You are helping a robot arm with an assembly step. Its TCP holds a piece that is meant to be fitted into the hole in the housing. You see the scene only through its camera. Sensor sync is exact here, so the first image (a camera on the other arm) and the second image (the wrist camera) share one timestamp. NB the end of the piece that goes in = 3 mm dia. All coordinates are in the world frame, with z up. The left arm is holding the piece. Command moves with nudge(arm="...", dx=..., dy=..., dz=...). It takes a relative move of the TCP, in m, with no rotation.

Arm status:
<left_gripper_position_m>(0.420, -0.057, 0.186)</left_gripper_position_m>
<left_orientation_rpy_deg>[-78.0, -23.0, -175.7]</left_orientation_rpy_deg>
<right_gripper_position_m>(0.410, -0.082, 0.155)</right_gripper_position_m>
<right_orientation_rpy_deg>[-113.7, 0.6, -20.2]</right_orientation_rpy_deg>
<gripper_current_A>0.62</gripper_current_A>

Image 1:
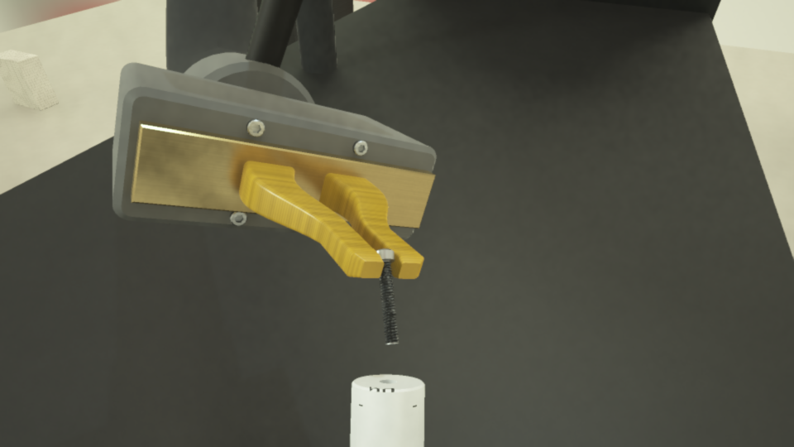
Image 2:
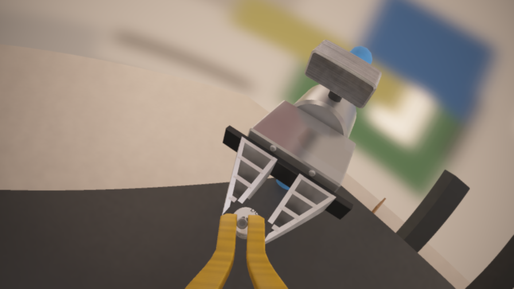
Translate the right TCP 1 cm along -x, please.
nudge(arm="right", dx=-0.010, dy=0.000, dz=0.000)
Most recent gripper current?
0.62 A
